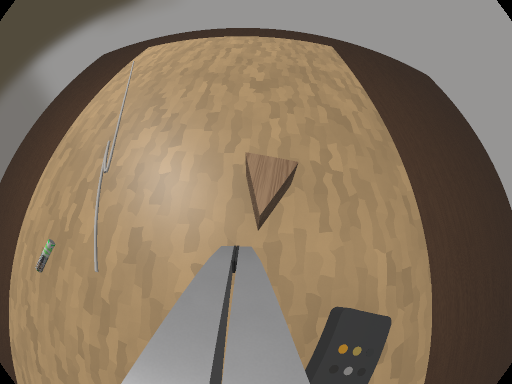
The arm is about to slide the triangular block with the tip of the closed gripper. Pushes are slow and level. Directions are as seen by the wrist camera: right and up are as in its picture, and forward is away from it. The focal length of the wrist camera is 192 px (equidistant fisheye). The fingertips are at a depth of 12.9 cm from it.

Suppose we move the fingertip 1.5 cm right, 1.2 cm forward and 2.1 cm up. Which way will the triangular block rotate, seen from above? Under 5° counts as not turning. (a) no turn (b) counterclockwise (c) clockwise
b
